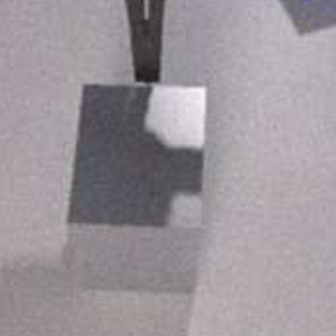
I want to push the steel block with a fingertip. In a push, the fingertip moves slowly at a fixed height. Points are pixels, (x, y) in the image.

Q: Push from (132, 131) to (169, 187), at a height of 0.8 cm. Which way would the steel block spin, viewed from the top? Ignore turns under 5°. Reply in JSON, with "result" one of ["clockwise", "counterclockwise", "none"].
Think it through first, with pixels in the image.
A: In the image, it goes mostly down.
The center of mass is at (140, 192). Projected to the push's height, it's at (142, 218).
The push's line passes right of the center of mass.
Pushing down, right of the center of mass, turns it clockwise.
Answer: {"result": "clockwise"}
